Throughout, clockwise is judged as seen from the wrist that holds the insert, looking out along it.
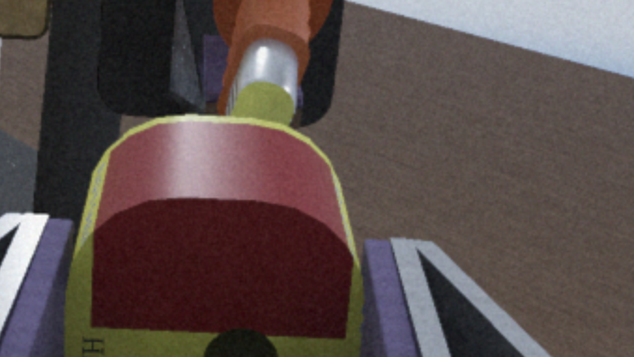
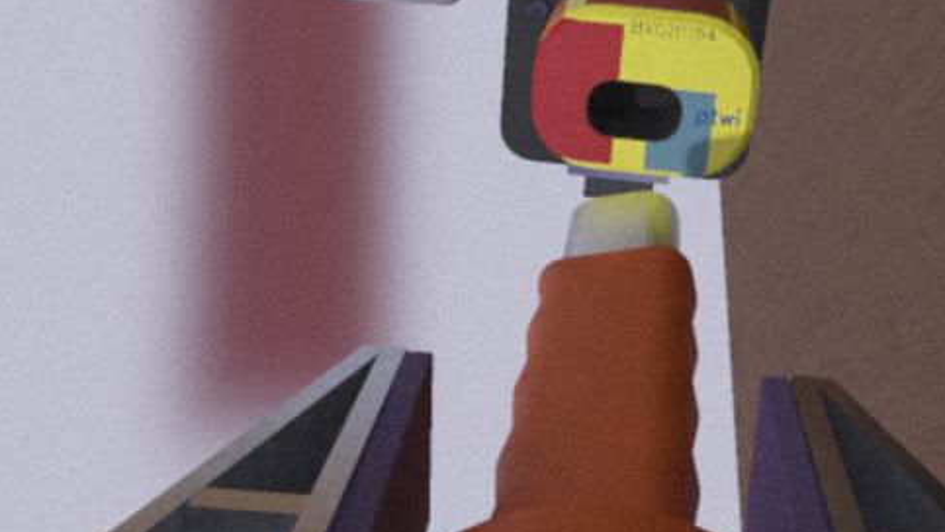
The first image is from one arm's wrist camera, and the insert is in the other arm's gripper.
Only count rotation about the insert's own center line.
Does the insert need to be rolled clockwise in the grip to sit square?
Yes
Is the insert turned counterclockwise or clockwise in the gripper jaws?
Counterclockwise
